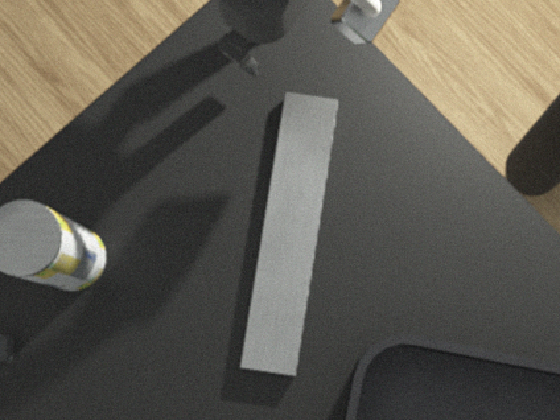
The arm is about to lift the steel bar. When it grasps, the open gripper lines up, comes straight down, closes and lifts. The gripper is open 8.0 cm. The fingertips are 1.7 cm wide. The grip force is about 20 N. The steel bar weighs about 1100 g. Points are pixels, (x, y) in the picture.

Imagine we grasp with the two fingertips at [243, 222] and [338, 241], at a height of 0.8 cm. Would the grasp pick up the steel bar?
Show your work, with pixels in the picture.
Way in: clear.
The fingers overlap it by 0.6 cm from their tips.
Width at the pads: 4.4 cm
Once gripped, the pads press on it head-on.
Weight: about 1100 g
Center of mass: [290, 231], 0.1 cm horizontally from the middle of where it's gripped
The pads can hold that.
Answer: Yes.
